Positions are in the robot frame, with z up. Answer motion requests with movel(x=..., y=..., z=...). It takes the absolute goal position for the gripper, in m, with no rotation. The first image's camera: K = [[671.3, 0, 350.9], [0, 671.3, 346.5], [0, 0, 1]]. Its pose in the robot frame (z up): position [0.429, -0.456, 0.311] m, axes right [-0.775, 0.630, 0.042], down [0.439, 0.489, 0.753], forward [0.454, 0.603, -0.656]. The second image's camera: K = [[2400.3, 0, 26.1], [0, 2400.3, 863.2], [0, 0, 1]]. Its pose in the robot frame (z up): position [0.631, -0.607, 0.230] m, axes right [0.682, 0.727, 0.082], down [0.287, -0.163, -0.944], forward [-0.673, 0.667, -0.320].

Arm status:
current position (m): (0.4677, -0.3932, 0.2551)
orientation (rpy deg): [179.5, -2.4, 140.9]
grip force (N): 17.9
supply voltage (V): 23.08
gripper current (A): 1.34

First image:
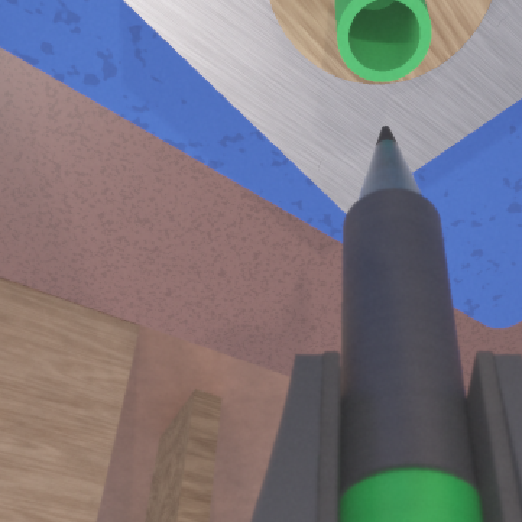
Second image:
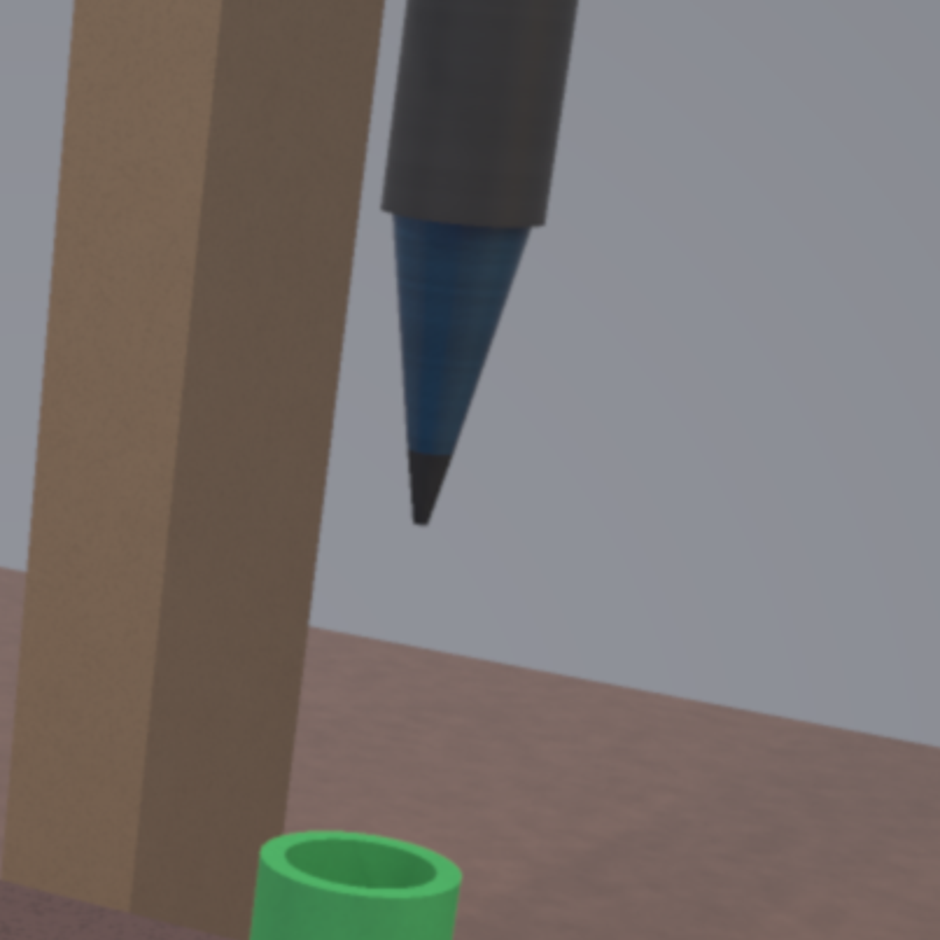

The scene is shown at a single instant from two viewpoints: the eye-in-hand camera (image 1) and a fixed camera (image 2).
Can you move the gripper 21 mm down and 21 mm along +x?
movel(x=0.4887, y=-0.3932, z=0.2341)

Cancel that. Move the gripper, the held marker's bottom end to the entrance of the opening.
movel(x=0.4649, y=-0.3922, z=0.2136)
